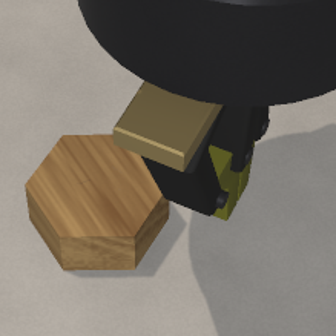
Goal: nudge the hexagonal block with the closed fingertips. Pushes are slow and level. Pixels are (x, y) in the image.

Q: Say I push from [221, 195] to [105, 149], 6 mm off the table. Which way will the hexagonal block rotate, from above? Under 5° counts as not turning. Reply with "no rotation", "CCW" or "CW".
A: CCW
